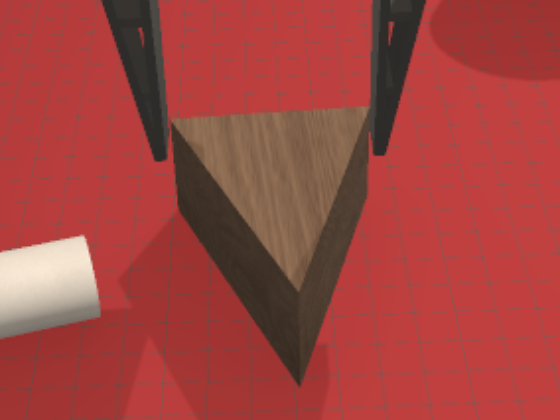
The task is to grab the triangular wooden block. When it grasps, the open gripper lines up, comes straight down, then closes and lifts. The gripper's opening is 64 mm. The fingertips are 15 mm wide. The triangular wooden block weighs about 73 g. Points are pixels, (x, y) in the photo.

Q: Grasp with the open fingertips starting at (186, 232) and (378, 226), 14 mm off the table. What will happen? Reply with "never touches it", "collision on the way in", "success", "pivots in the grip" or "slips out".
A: success
